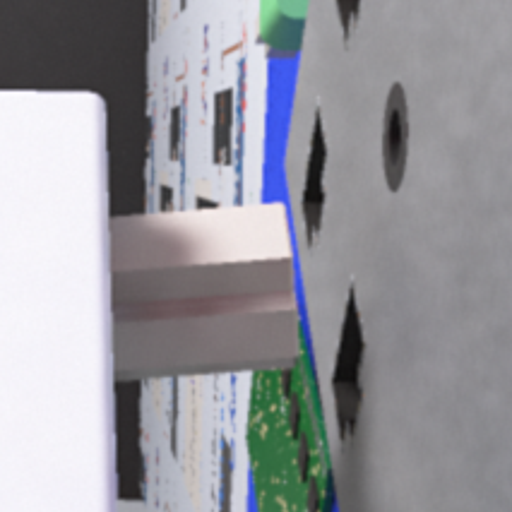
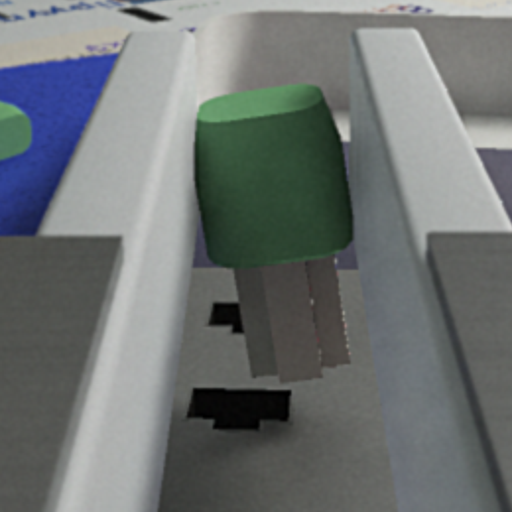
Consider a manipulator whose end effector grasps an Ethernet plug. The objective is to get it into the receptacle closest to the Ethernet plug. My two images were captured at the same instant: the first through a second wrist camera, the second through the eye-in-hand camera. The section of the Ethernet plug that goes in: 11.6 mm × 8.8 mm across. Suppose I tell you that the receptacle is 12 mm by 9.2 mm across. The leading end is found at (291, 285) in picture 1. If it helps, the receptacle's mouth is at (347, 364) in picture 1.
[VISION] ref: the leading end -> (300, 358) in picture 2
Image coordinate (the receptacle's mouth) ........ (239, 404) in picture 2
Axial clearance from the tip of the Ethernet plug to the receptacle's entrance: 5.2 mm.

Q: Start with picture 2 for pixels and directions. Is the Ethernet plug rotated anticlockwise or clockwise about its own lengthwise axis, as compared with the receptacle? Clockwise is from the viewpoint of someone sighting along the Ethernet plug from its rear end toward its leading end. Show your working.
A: Across its leading end, its midline runs from (252, 365) to (349, 352)
Matched to the receptacle, that would run from (252, 363) to (349, 353)
So it's rolled about 4° anticlockwise
Final answer: anticlockwise

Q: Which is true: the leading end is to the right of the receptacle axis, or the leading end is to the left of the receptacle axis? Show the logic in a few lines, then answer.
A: Leading end at (300, 358), receptacle at (239, 404)
Gap along the axis ≈ 5.2 mm
Pushed straight in, it lands at (300, 398)
Its miss has a component of 61.2 px to the right
Scale that way ≈ 8.38 px/mm
Offset = 61.2 / 8.38 = 7.3 mm
Final answer: right

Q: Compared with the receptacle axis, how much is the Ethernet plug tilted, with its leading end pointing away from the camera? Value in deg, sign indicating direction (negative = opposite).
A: -1

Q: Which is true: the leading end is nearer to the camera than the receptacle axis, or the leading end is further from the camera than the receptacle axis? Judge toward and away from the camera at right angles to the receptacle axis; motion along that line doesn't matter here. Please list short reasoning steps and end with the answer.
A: Picture 2: leading end at (300, 358), receptacle at (239, 404)
Picture 1: leading end at (291, 285), receptacle at (347, 364)
Let g be the gap along the axis, d the offset away from picture 2's camera, and s the offset to the right in picture 2
s ≈ 7.3 mm
In picture 2 it looks 5.0 mm out along the axis: 0.86 g + 0.51 d - 0.01 s = 5.0
In picture 1 it looks -6.1 mm across the axis (down is positive): -0.69 d - 0.73 s = -6.1
Solving: g = 5.2 mm, d = 1.1 mm
Final answer: further

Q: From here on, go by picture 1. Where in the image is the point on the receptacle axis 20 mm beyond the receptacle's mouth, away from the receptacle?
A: (101, 360)

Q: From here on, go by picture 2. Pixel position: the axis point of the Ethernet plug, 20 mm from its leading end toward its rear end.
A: (275, 202)

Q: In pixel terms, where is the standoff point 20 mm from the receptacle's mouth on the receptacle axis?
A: (236, 248)

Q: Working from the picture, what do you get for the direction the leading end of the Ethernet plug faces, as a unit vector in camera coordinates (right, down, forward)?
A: [0.15, 0.96, 0.24]

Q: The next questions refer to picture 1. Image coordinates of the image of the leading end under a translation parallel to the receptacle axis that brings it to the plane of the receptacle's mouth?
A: (357, 287)

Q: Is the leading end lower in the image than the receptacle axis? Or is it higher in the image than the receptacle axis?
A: higher

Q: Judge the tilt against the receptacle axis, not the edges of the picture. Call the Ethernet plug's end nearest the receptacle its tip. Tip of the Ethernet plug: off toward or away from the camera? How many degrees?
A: Toward, 6°
